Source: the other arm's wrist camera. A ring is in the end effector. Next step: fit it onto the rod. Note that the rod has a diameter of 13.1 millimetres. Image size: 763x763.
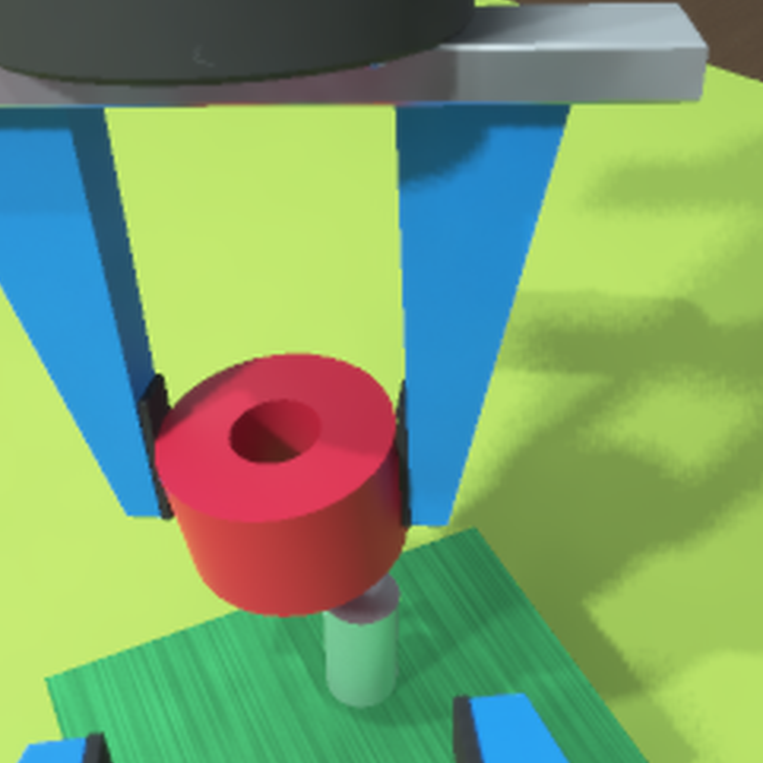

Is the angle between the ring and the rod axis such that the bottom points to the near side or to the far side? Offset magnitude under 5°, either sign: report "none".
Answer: none

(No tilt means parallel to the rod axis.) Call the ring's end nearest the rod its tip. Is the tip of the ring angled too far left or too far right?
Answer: Too far right

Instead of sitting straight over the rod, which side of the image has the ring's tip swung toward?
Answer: Right

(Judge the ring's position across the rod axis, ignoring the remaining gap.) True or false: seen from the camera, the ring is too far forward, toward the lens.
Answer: False

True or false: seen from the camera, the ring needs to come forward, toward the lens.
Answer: True

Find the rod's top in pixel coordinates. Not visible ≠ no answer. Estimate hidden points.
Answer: (361, 593)

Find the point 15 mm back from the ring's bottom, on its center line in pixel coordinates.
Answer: (283, 463)

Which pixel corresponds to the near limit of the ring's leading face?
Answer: (301, 616)

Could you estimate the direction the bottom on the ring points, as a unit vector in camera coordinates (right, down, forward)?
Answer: [0.09, 0.67, 0.74]

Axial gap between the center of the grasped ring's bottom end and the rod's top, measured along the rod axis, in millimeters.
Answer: 14.5 mm

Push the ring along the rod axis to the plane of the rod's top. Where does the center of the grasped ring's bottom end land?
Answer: (304, 587)
